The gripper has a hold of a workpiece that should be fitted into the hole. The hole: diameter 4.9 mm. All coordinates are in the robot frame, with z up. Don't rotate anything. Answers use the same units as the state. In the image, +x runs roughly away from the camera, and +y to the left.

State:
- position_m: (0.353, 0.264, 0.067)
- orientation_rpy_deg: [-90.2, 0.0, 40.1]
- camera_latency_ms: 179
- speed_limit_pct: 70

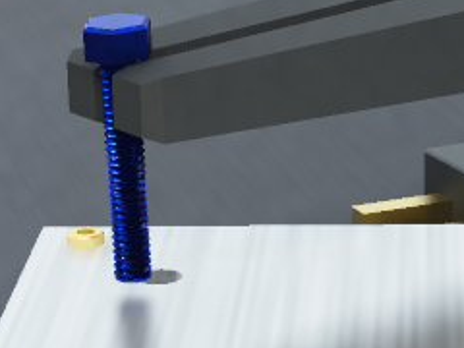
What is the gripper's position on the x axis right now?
0.353
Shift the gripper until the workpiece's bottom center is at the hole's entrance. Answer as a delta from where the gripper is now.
(0.004, -0.002, -0.001)
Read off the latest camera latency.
179 ms
